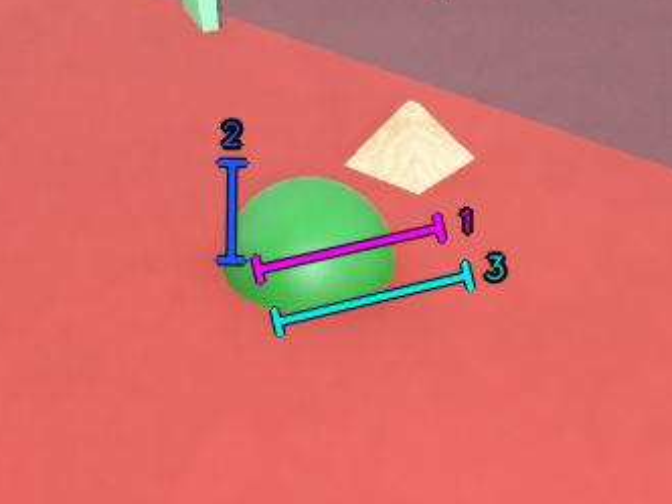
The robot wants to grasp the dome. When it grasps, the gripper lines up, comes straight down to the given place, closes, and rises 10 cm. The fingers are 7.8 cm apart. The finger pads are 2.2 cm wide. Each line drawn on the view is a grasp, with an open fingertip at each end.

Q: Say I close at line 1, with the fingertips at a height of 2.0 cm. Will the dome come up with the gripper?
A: No.
